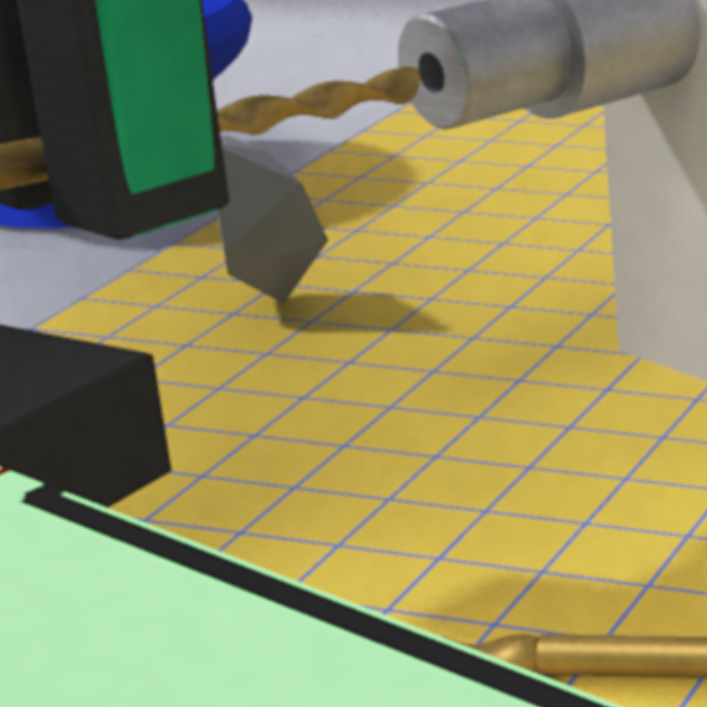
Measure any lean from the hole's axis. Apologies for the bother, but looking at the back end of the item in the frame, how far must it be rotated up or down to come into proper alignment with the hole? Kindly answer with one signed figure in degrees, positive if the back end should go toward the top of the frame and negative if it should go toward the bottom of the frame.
-2°
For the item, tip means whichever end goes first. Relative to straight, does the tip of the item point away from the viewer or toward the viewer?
away
